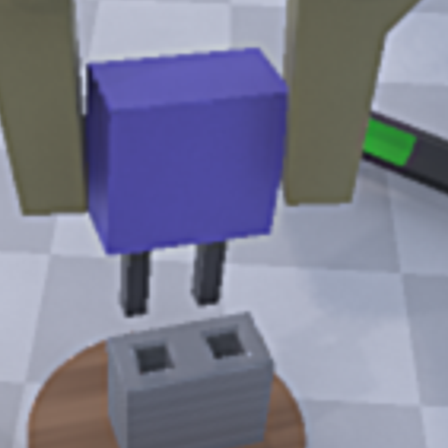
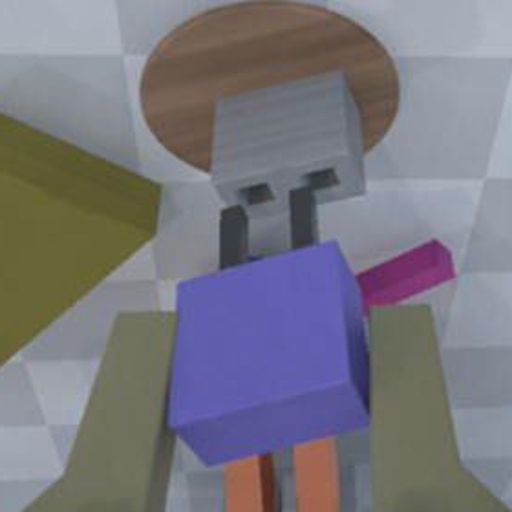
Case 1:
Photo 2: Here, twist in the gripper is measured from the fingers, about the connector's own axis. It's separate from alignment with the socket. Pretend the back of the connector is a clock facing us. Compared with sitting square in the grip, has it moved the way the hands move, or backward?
It has moved backward, 15°.
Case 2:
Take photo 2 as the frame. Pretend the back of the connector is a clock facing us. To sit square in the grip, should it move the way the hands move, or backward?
It should move the way the hands move, 15°.
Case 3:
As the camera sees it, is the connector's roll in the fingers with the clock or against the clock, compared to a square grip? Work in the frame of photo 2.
against the clock
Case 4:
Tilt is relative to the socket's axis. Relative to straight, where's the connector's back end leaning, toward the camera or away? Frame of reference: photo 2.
It's leaning toward the camera.
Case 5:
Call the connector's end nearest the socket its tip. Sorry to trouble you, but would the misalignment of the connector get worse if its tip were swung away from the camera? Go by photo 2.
Yes
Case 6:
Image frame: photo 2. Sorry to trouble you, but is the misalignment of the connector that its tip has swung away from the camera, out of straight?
Yes
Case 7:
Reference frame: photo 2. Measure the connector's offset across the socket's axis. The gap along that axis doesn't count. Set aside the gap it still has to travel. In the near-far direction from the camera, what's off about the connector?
It's too near the camera.
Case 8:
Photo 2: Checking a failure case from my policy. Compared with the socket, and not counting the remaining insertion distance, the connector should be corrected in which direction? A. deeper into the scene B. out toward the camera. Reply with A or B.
A
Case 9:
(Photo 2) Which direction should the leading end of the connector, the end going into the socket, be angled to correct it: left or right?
right
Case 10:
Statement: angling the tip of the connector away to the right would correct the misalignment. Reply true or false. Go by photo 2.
true
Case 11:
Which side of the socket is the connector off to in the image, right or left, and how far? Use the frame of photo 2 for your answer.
Left, 3.7 mm
